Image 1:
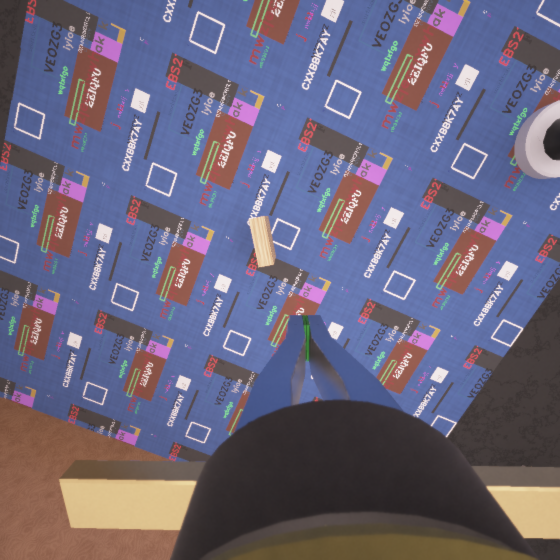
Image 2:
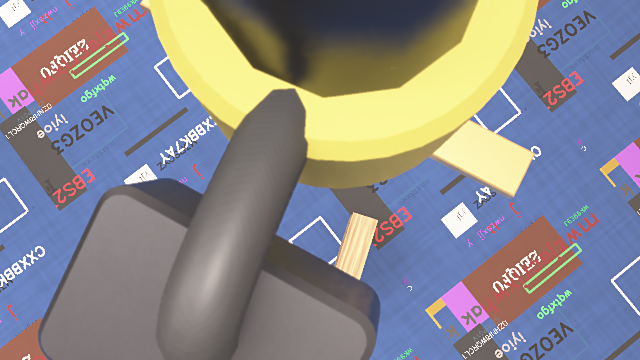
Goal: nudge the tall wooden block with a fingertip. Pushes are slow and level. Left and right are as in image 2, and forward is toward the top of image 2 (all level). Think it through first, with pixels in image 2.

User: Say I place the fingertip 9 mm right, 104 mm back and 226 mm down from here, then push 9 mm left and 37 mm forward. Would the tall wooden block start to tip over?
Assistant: Center of mass: (351, 255)
Path: (337, 325) to (325, 277)
The push is 19 mm up, and the edge of the base is 29 mm past the center of mass.
Tipping takes table friction over about 1.5, and most tables have less.
Answer: No.
